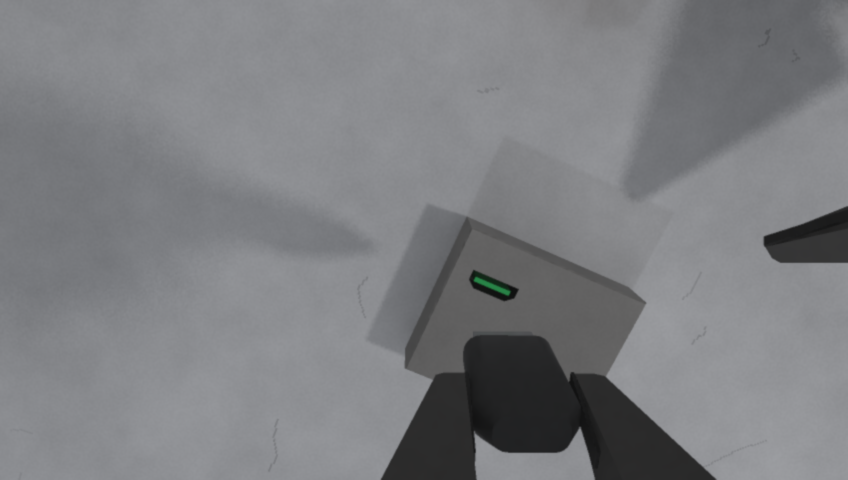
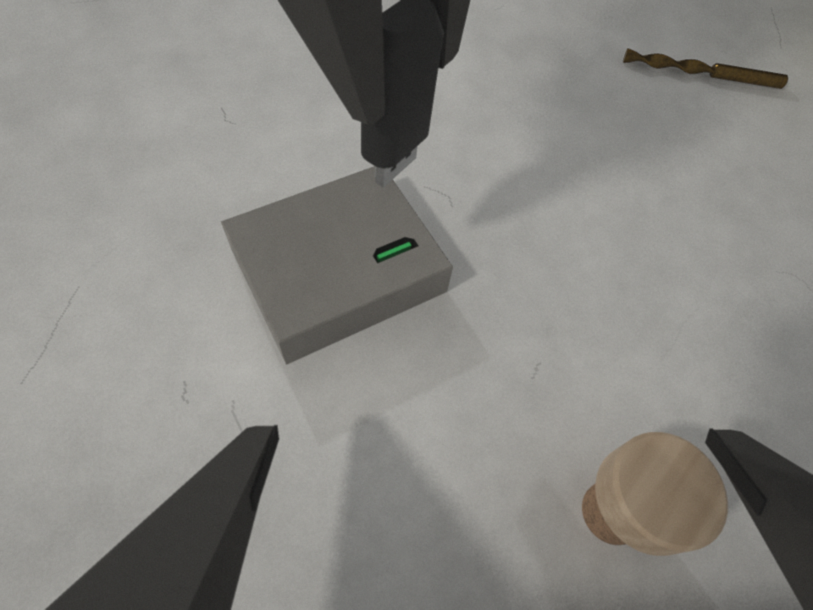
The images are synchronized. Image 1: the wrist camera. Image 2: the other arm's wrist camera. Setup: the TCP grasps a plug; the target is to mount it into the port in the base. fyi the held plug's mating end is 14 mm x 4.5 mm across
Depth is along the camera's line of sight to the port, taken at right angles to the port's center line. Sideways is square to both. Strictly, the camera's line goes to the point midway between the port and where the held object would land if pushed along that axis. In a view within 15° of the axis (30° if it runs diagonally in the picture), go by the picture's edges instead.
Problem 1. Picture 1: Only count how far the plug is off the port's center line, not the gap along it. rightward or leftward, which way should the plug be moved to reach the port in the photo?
rightward
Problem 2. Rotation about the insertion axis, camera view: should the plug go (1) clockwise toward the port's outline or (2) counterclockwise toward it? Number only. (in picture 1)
1
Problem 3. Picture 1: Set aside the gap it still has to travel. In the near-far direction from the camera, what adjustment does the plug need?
Move it nearer the camera.
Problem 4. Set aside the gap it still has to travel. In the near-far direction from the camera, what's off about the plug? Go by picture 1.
It's too far from the camera.
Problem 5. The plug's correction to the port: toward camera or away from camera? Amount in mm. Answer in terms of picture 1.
Toward camera, 2 mm.
